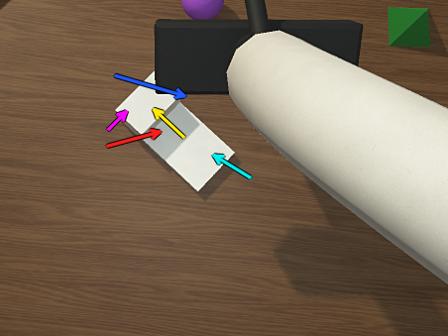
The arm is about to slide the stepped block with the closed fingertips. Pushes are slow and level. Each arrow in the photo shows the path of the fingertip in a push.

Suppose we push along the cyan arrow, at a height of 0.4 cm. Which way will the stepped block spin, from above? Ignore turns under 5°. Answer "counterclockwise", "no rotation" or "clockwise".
no rotation
